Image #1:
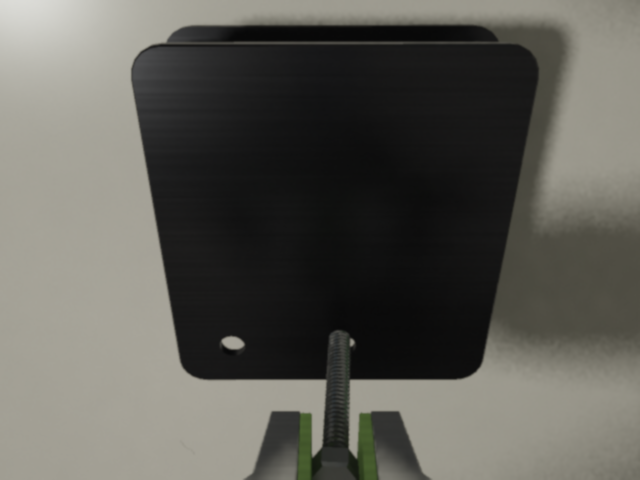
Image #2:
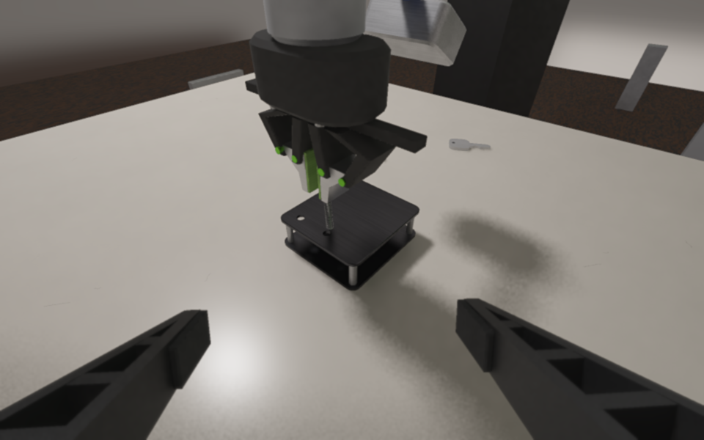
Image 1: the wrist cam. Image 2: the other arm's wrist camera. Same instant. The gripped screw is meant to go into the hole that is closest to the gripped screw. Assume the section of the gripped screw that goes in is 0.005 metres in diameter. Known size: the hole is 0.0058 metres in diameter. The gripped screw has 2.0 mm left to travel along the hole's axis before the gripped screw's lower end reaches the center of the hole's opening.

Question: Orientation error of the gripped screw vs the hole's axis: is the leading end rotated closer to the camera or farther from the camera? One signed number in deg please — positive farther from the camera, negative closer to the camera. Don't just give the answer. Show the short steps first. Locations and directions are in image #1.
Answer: If it were straight, the gripped screw would be seen about 40° from end-on
It's seen about 40° from end-on
Its back end leans 40 - 40 = 0°
Final answer: 0
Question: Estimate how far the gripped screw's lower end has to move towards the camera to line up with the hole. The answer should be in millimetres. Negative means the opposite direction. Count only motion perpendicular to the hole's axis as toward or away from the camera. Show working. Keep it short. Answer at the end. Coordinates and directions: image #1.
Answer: Image #1: leading end at (339, 338), hole at (343, 346)
Image #2: leading end at (330, 227), hole at (326, 233)
Let g be the gap along the axis, d the offset away from image #1's camera, and s the offset to the right in image #1
s ≈ -0.7 mm
In image #1 it looks -1.9 mm out along the axis: 0.65 g + 0.76 d = -1.9
In image #2 it looks 3.8 mm out along the axis: 0.75 g - 0.49 d - 0.46 s = 3.8
Solving: g = 1.9 mm, d = -4.1 mm
Final answer: -4.1
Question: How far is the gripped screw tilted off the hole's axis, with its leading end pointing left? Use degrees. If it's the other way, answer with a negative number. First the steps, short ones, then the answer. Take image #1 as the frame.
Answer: Leading end at (339, 338)
30 mm back along its center line: (335, 446)
If it were straight, that would be at (345, 446)
The difference has a component of 9.7 px left
At about 5.56 px/mm, that's 9.7 / 5.56 = 1.7 mm
Its back end leans asin(1.7 / 30) = 3° that way, so its leading end points right
Final answer: -3
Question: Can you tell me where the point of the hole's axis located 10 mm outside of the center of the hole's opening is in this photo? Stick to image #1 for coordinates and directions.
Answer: (344, 376)
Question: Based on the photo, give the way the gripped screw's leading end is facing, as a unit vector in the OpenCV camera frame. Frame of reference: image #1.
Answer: [0.06, -0.48, 0.87]
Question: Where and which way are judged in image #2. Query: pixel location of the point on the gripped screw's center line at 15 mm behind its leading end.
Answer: (328, 209)
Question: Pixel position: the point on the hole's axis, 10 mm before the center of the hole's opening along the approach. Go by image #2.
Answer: (326, 222)
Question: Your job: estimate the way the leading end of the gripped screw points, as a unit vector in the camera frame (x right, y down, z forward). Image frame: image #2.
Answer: [0.04, 0.80, 0.60]
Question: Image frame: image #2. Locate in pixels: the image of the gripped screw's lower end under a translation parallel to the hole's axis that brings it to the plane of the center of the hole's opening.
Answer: (330, 229)
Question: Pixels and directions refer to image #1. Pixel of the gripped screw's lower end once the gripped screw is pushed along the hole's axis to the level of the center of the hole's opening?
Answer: (339, 332)
